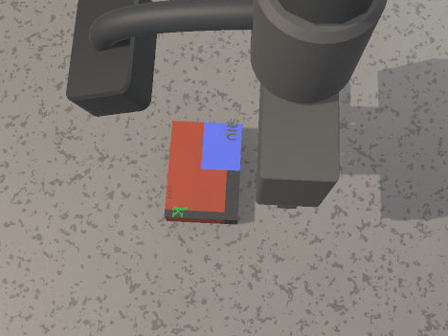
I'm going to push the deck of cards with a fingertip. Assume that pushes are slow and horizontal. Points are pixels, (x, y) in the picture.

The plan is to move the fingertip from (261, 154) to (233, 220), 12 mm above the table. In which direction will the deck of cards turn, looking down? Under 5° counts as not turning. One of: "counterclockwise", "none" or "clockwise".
clockwise
